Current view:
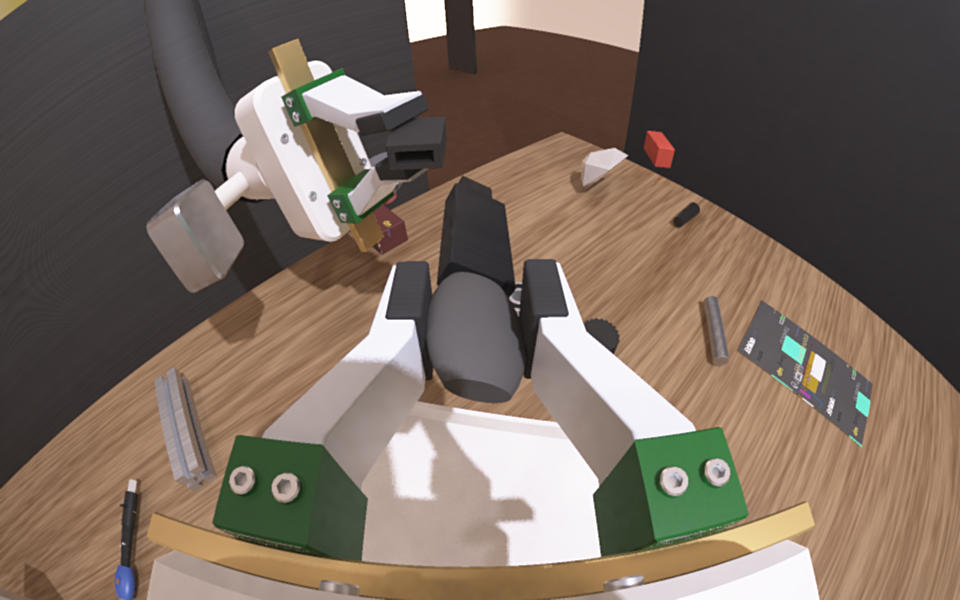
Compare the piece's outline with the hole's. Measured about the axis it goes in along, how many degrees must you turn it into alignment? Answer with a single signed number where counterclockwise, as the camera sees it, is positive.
+28 degrees
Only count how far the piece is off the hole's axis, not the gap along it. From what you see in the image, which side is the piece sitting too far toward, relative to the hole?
The right
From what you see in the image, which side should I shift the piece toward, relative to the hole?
The left
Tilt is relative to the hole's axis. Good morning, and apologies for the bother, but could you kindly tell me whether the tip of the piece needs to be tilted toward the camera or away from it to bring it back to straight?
Toward
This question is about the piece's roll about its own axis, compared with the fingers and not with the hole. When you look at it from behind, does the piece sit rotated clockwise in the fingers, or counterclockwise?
clockwise
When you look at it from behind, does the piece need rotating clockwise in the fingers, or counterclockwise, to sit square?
counterclockwise
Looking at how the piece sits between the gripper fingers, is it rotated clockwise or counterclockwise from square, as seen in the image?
Clockwise
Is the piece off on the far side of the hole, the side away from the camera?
Yes
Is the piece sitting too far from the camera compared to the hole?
Yes
